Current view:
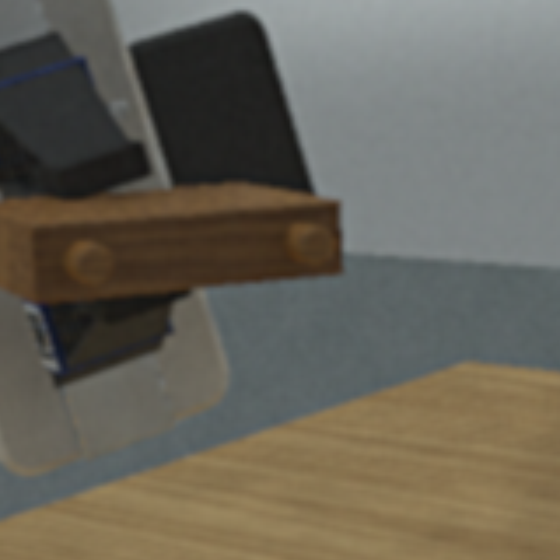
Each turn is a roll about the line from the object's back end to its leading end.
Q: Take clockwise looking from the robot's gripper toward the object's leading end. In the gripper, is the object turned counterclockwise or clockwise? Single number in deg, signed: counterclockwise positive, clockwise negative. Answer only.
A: 15

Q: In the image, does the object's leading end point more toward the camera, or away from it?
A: toward

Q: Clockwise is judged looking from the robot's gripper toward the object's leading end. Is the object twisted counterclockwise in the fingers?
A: yes
